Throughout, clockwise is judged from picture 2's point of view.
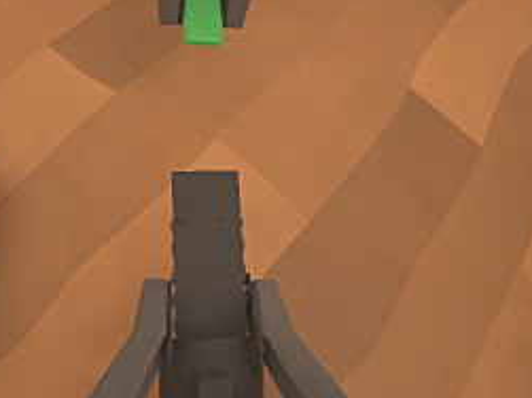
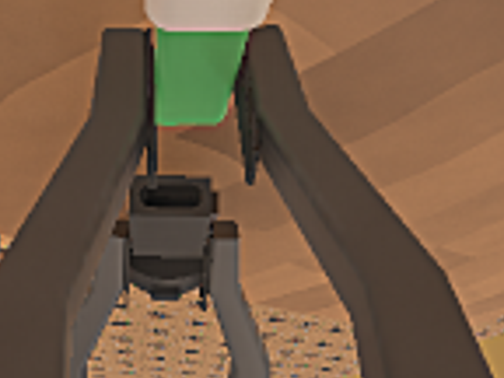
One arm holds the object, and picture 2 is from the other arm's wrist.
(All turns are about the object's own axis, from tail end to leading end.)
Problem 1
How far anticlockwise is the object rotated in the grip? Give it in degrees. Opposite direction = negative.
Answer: -1
